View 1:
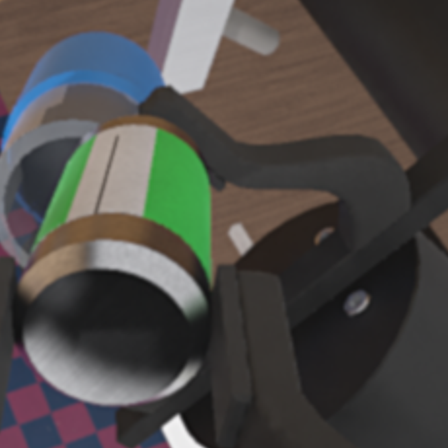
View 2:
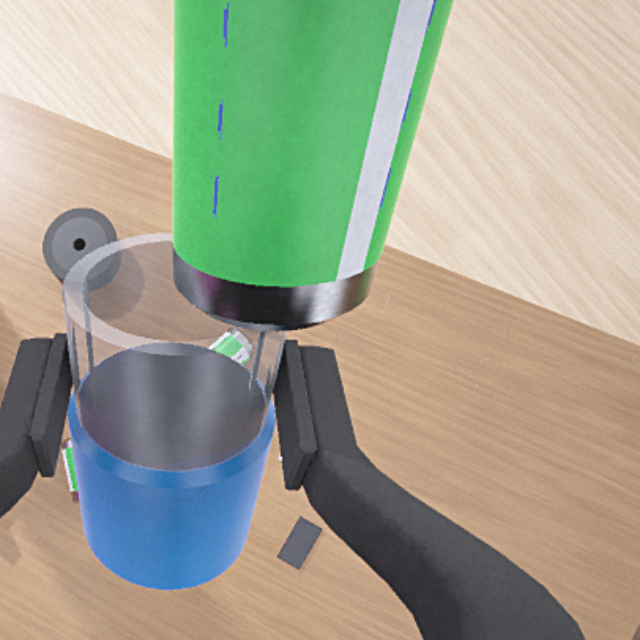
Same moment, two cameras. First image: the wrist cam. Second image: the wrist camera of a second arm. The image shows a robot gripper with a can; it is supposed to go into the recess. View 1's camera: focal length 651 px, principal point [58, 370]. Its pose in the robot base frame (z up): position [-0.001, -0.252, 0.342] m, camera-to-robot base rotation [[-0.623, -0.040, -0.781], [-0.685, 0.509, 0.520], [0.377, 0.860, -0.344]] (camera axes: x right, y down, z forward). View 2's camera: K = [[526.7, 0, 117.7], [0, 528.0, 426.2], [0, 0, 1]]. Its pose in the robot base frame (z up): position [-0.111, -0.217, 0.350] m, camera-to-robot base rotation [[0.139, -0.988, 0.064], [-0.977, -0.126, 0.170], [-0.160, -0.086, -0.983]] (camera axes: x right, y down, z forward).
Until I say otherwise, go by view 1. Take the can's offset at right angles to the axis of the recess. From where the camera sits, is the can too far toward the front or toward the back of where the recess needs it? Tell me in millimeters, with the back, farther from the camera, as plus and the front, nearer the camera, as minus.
-7 mm
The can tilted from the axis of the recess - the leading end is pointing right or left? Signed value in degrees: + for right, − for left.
3
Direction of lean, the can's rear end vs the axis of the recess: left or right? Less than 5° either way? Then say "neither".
neither
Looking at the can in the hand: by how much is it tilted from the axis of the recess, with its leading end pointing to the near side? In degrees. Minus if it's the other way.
0
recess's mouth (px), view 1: [75, 210]
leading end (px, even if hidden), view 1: [136, 183]
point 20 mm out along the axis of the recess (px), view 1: [62, 271]
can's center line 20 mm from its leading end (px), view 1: [125, 243]
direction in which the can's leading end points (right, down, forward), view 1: [0.17, -0.63, 0.76]
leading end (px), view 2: [266, 289]
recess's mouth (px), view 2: [176, 284]
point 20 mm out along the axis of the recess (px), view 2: [184, 112]
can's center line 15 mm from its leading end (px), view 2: [285, 154]
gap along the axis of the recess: 2 mm
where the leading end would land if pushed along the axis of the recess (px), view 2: [264, 304]
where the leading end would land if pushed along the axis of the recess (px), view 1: [137, 178]
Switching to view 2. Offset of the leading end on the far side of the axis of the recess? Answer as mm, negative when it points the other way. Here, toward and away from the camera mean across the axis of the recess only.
-3
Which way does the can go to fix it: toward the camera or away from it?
Away from the camera, 3 mm.
